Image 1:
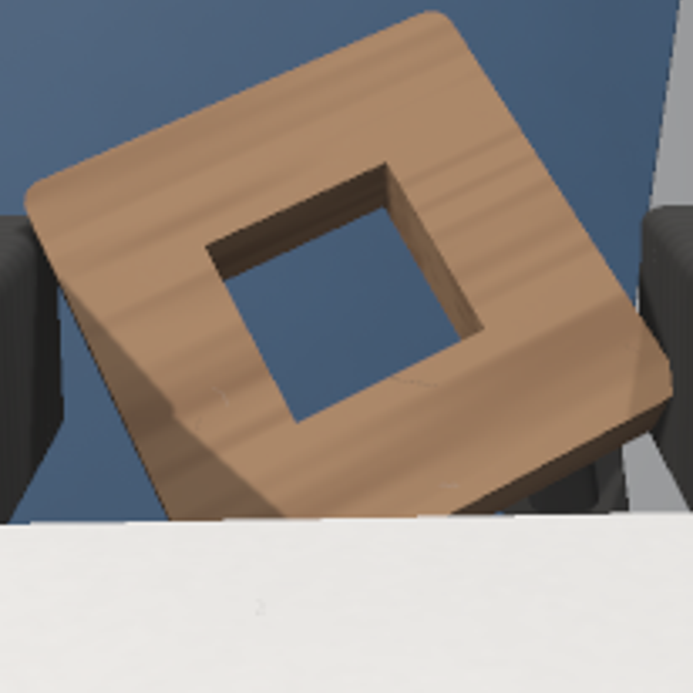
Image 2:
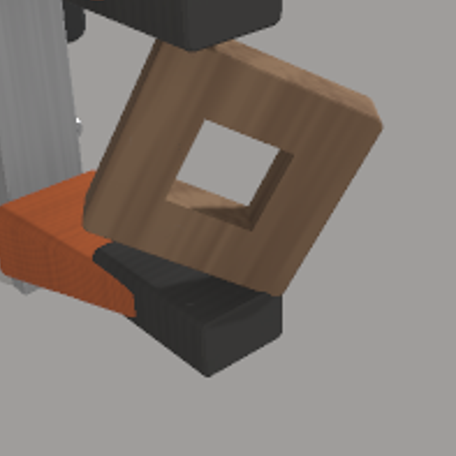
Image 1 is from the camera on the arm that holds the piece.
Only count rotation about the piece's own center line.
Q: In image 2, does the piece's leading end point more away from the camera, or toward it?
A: Toward
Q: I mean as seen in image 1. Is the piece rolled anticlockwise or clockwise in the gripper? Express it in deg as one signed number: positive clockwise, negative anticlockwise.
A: -26.9
